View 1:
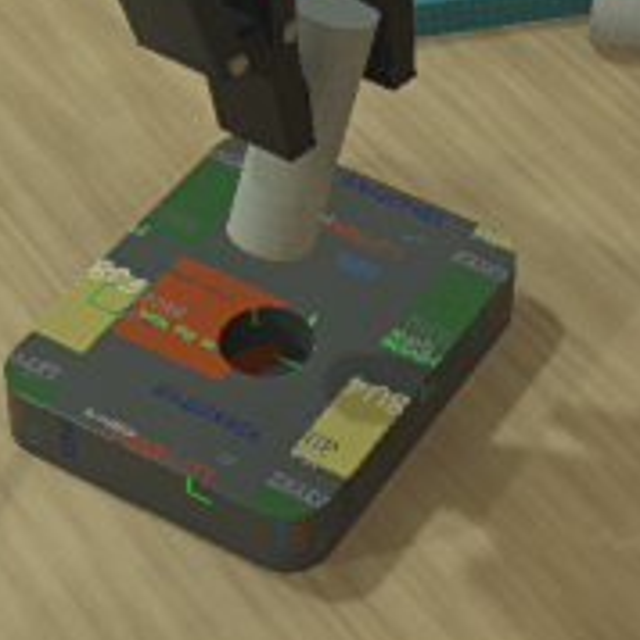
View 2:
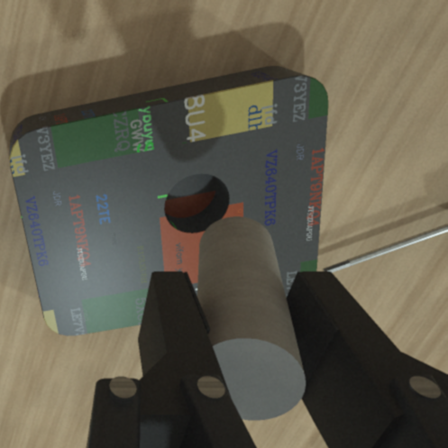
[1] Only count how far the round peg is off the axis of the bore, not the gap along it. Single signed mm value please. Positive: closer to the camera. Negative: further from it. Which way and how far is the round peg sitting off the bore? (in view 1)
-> 1

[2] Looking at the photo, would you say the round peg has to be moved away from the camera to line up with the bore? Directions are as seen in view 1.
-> Yes

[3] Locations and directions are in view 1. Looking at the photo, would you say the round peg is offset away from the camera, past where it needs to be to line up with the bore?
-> No

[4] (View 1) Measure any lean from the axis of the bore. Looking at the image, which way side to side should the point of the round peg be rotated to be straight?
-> Right

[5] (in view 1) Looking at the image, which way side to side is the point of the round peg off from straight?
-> Left

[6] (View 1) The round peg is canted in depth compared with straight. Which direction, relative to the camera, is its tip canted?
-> Toward the camera

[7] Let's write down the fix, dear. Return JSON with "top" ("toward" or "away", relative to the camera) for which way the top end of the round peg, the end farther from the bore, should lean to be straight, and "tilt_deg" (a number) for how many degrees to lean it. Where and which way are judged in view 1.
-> {"top": "toward", "tilt_deg": 12.9}

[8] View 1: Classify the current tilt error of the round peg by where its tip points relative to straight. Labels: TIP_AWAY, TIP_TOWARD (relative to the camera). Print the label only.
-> TIP_TOWARD

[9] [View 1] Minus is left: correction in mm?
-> -1 mm

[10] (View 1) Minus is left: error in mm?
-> 1 mm

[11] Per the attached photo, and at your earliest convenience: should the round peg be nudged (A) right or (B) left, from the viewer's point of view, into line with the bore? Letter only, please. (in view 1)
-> B
